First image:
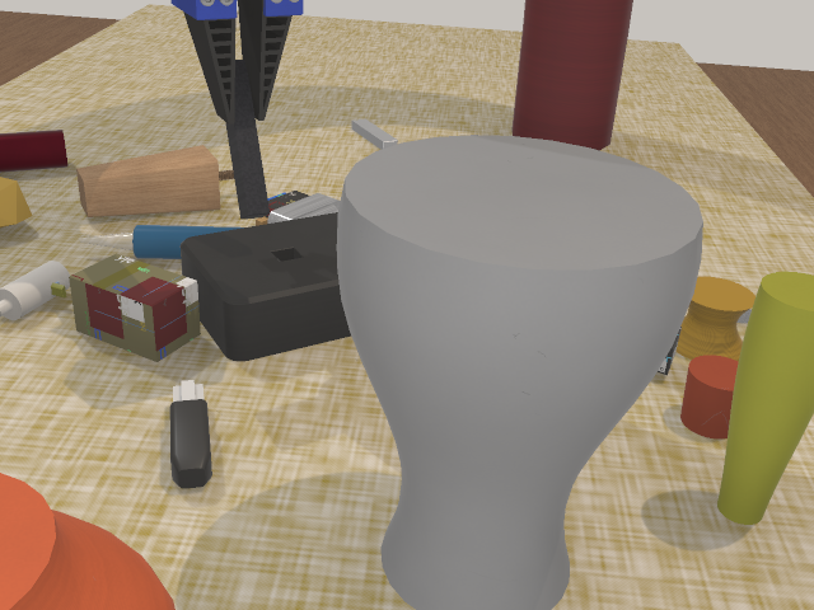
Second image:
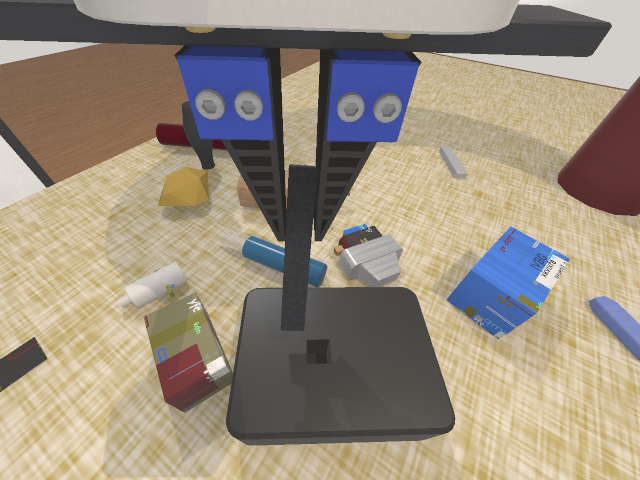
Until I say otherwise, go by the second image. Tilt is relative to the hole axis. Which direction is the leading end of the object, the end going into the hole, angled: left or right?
left
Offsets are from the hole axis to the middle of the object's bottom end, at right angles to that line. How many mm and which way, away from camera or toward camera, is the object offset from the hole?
5.0 mm away from the camera.
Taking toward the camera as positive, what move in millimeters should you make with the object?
5.0 mm
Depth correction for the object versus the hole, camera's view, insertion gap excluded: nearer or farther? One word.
nearer
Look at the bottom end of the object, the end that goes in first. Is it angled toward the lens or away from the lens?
toward
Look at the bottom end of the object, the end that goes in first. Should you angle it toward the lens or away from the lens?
away
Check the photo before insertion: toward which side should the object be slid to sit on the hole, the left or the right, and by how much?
The right, 13.2 mm
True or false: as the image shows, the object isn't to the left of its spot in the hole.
False
